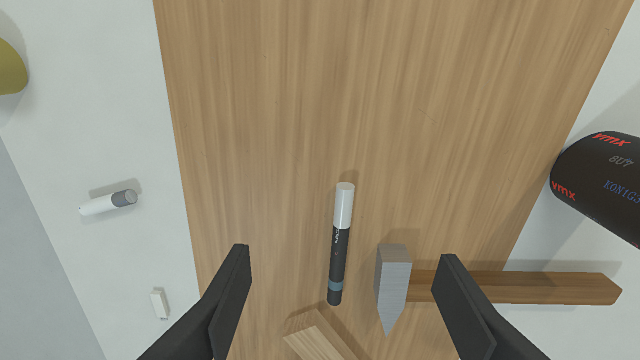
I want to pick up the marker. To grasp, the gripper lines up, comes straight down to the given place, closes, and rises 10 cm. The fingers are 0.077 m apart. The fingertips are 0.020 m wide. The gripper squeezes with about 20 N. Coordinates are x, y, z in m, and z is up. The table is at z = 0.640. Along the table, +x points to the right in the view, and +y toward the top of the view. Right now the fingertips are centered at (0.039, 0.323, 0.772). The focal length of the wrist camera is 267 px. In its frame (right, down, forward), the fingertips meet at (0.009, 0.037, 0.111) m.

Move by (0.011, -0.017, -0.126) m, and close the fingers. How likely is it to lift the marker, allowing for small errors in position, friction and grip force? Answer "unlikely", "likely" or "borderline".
borderline

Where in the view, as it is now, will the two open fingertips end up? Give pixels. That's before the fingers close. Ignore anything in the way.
(303, 176) and (392, 180)
